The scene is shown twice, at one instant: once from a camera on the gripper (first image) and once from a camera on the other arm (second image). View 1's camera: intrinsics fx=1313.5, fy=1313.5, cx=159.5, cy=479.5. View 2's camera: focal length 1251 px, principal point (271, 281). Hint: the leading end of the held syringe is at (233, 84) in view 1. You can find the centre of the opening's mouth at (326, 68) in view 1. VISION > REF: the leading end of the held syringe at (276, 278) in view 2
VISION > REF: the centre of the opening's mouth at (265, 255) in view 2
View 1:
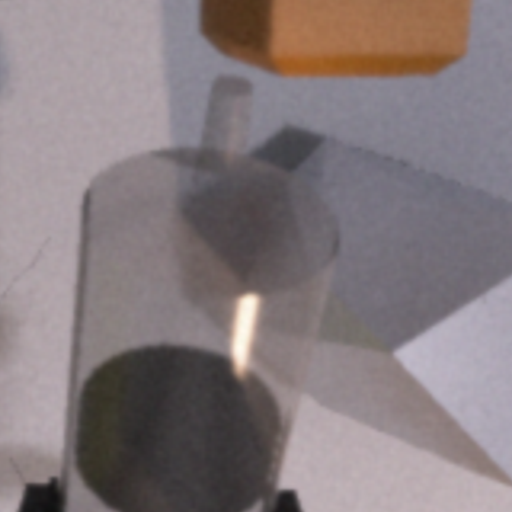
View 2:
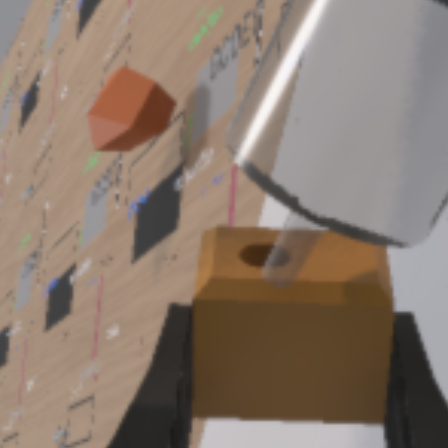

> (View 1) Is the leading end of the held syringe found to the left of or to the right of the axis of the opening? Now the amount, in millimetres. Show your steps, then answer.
Tip at (233, 84), opening at (326, 68)
Gap along the axis ≈ 1.2 mm
Pushed straight in, it lands at (233, 68)
Its miss has a component of 93.1 px to the left
Scale that way ≈ 13.48 px/mm
Offset = 93.1 / 13.48 = 6.9 mm
Answer: left, 6.9 mm

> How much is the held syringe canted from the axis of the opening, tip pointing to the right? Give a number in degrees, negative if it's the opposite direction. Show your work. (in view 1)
Tip at (233, 84)
30 mm back along its center line: (184, 387)
If it were straight, that would be at (220, 457)
The difference has a component of 44.4 px to the left
At about 11.46 px/mm, that's 44.4 / 11.46 = 3.9 mm
Its back end leans asin(3.9 / 30) = 7° that way, so its tip points to the right
Answer: 7

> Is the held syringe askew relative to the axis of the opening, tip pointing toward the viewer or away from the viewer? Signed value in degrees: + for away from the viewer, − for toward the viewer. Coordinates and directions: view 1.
-21

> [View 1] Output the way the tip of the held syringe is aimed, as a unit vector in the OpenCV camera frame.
[0.11, -0.70, -0.70]

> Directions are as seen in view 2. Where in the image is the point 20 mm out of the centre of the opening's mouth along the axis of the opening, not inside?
(272, 68)

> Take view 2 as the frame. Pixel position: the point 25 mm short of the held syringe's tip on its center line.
(396, 54)

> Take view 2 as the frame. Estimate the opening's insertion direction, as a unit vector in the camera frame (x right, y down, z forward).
[-0.04, 0.87, 0.49]

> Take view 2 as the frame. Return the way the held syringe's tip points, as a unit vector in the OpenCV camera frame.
[-0.42, 0.78, 0.46]

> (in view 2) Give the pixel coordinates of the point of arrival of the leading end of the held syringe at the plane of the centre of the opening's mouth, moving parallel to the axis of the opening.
(276, 289)

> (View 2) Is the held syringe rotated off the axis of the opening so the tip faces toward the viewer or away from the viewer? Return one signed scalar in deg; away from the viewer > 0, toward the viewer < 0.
1
